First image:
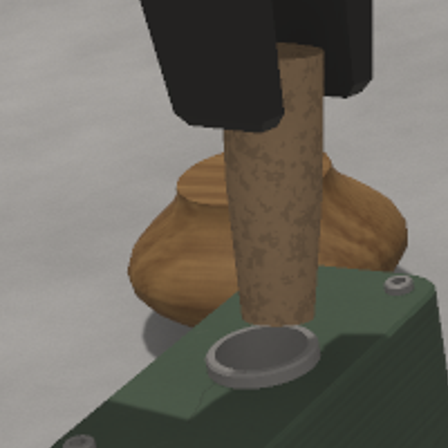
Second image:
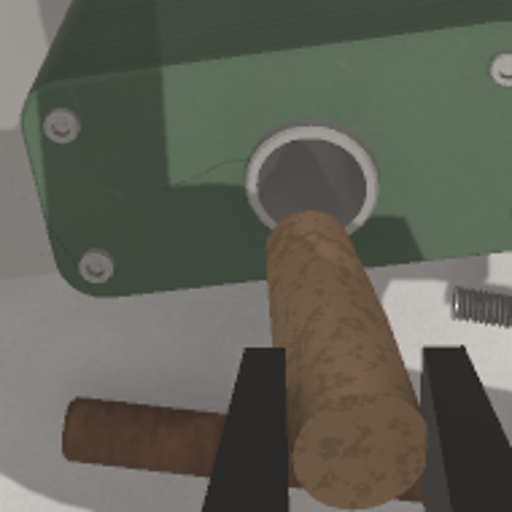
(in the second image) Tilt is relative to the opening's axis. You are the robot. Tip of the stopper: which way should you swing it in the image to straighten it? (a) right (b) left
a
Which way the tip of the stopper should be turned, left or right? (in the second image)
It should be turned to the right.
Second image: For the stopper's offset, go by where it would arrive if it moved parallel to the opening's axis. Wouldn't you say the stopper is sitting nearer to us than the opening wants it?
No
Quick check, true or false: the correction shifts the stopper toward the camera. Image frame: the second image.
True
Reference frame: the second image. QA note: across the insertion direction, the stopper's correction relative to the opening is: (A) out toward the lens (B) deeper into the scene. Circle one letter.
A
